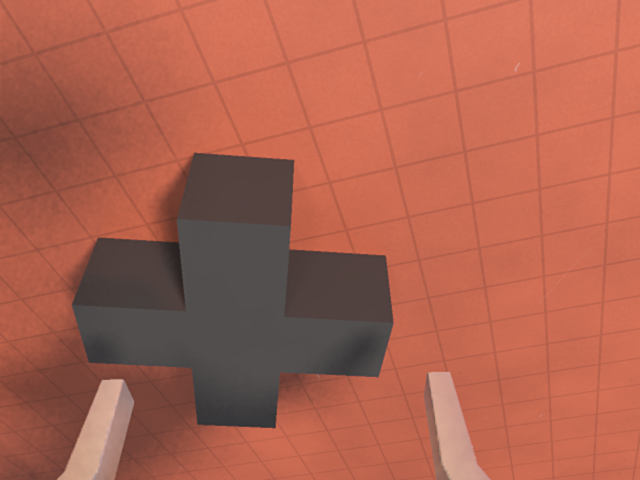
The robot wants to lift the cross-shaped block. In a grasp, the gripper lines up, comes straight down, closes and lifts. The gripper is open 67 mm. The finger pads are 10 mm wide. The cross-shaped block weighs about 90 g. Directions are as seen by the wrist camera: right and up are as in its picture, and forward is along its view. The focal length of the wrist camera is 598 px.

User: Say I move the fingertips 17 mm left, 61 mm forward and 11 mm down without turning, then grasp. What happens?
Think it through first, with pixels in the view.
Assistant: Open fingertips: (136, 379) and (339, 374)
Their height above the table: 16 mm
Way in: clear.
The fingers overlap it by 10 mm from their tips.
Width at the pads: 26 mm
Once gripped, the pads press on it about 5° from head-on.
Weight: about 90 g
Center of mass: (240, 308), 32 mm horizontally from the middle of where it's gripped
The pads can hold that.
Answer: It's held firmly, and lifts cleanly.
